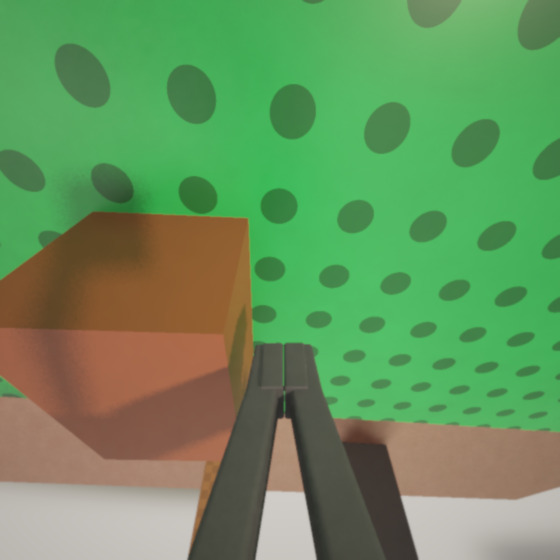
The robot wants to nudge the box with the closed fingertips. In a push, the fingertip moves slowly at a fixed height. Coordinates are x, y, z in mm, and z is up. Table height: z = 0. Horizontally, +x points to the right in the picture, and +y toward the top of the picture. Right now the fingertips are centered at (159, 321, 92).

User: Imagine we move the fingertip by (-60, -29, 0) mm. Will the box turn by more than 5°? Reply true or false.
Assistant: true

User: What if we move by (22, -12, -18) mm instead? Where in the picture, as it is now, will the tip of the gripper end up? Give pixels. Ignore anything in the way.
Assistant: (324, 344)

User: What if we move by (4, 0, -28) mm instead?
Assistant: (289, 313)
